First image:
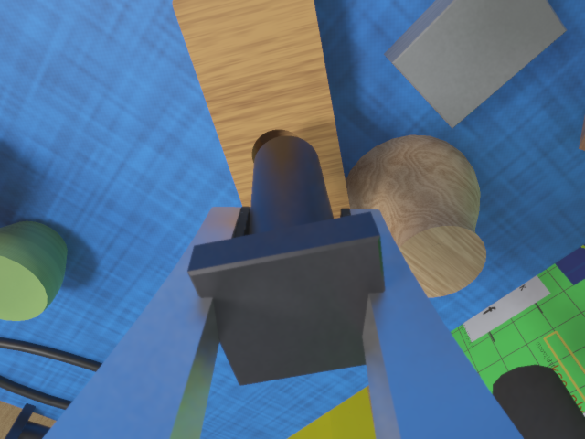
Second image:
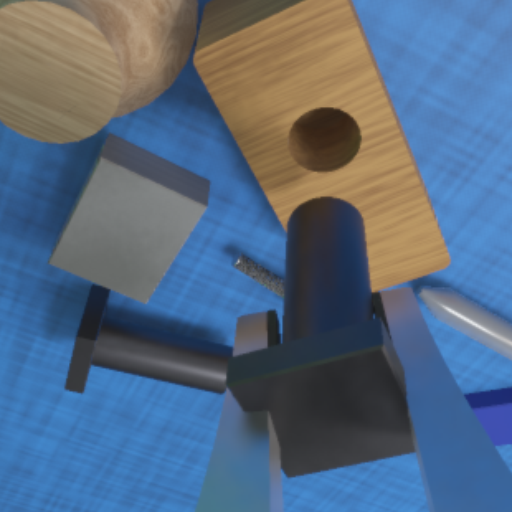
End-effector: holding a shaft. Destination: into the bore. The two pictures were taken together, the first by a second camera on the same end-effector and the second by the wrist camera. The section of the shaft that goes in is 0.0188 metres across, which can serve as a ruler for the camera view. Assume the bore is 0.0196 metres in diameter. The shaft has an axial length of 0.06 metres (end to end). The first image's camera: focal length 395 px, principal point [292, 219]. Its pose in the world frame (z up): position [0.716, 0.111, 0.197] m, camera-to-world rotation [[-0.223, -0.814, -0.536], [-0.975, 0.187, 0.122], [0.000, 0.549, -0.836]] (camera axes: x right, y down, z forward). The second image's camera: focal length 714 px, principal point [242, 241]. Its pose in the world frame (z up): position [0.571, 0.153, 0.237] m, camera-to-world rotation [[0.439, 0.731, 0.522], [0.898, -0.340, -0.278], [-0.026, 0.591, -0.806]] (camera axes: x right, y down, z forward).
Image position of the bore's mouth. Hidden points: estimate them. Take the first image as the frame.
[279, 155]
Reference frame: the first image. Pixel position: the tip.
[286, 164]
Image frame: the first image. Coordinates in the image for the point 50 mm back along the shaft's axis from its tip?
[296, 281]
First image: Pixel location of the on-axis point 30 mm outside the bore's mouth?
[276, 198]
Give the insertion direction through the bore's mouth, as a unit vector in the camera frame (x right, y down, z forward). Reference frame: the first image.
[0.00, -0.55, 0.84]
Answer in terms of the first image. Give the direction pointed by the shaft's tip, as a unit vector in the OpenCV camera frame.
[-0.05, -0.55, 0.83]
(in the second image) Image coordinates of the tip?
[325, 224]
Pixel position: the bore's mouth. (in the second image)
[324, 140]
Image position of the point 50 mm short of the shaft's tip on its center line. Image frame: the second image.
[329, 377]
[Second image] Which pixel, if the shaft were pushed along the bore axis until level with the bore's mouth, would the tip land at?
[319, 170]
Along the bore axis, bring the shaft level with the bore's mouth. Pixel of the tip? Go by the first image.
[287, 131]
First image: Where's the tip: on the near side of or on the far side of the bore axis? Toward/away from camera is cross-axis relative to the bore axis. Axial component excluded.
near side
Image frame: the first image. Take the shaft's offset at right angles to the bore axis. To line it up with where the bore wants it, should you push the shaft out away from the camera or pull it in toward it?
Push out
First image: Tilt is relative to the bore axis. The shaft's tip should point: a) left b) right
b
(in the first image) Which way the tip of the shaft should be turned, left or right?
It should be turned to the right.
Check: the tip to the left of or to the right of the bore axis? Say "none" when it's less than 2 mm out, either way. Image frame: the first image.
right
